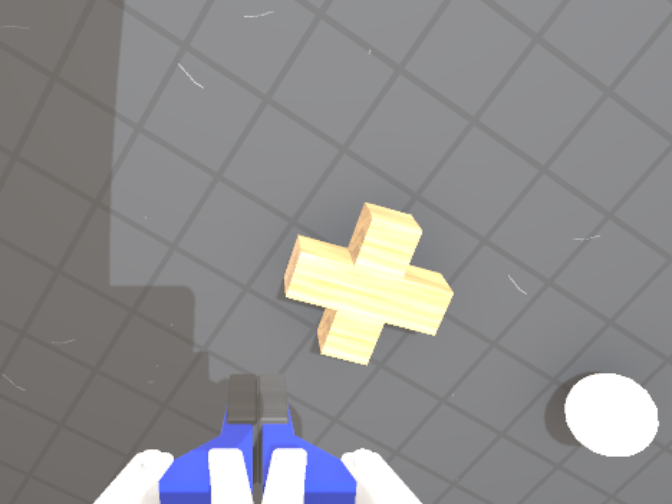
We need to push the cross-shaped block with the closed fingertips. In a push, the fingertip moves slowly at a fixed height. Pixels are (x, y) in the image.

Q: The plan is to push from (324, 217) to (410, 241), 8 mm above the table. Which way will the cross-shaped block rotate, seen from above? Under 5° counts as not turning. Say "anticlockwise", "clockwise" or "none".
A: clockwise

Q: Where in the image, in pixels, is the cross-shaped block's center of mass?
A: (365, 284)

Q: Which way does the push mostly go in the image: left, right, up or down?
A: right
